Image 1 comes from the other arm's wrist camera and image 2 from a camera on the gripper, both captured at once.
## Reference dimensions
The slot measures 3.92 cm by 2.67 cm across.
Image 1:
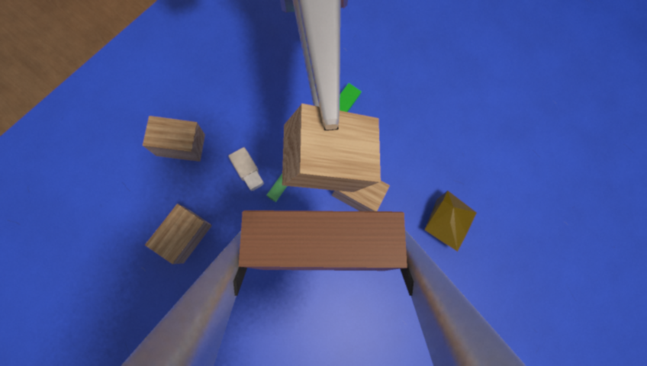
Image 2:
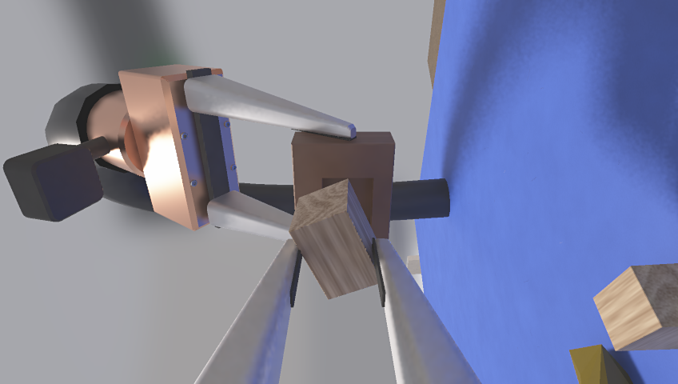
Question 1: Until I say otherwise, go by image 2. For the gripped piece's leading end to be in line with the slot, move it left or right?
Right

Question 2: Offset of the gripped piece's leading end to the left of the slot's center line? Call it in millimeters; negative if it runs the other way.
4.0

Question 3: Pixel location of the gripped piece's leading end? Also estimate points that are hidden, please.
(339, 220)

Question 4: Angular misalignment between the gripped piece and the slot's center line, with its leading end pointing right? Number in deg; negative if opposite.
2

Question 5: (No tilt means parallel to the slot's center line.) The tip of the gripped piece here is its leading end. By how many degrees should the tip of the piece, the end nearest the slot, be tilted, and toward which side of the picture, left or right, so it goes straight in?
2° to the left

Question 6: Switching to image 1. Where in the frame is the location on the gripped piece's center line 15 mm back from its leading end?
(330, 152)

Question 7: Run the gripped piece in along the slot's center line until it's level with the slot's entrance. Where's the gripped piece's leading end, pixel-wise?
(329, 220)

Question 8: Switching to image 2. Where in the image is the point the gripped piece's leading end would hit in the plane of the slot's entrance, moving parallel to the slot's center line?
(339, 204)

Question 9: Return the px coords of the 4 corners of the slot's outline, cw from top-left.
(321, 177), (373, 177), (370, 242), (323, 242)

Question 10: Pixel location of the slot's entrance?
(347, 211)

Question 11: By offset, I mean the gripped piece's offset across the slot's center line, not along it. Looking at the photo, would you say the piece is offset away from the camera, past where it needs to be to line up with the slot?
No

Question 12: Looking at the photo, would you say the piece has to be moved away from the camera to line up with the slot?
Yes

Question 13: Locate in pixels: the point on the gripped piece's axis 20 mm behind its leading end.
(337, 243)

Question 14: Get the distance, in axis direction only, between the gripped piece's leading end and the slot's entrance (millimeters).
17.1 mm

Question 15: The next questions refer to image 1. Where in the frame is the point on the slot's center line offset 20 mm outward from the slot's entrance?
(339, 180)

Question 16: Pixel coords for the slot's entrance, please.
(339, 222)

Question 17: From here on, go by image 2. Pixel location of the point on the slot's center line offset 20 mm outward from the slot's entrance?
(348, 231)

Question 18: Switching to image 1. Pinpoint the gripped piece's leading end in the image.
(330, 183)

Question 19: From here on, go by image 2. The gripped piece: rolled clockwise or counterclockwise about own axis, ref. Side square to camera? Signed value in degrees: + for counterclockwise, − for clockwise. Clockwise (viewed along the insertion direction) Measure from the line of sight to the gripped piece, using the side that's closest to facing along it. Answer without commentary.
28

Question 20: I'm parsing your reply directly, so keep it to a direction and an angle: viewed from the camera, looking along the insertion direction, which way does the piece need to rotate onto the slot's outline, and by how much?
clockwise 24°

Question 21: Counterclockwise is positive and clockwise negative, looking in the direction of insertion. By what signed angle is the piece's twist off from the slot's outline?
+24°

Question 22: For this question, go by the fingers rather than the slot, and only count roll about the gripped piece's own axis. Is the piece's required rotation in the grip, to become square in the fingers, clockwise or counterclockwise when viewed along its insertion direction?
Clockwise

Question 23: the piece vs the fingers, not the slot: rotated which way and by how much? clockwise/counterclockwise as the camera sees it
counterclockwise, 24°
